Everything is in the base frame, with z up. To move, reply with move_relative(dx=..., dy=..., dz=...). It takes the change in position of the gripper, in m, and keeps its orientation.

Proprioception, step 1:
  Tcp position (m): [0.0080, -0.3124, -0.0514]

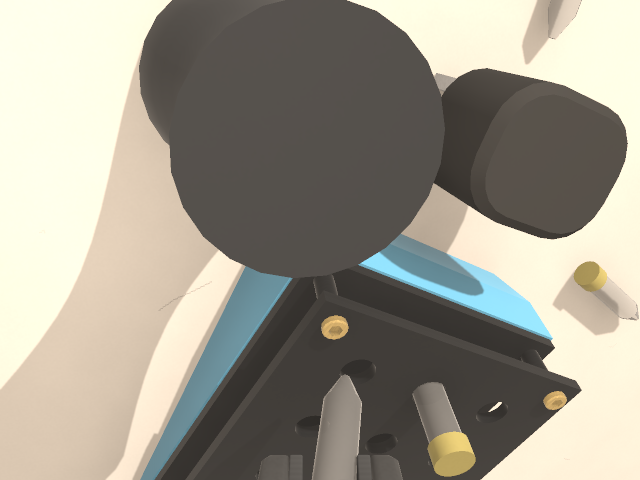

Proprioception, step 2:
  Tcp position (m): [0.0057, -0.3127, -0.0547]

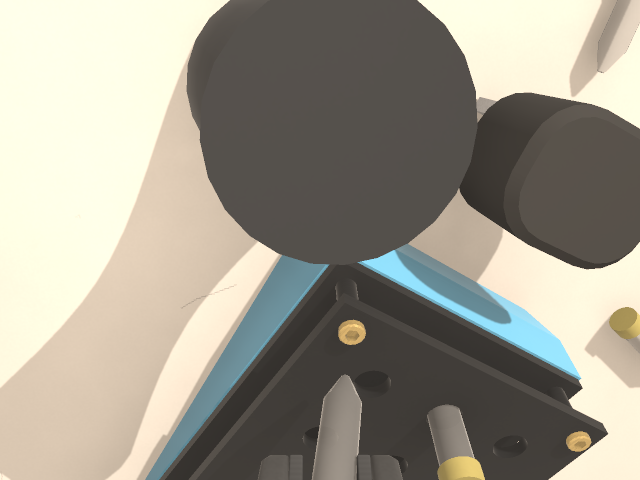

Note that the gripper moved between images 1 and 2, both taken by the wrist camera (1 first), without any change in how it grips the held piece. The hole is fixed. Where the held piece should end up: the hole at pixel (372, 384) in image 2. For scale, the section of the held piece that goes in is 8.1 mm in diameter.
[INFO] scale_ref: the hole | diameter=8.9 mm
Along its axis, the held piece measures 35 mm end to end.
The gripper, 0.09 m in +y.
move_relative(dx=0.0000, dy=0.0900, dz=0.0000)

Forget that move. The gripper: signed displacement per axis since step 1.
[-0.0023, -0.0003, -0.0033]

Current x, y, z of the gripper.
[0.0057, -0.3127, -0.0547]
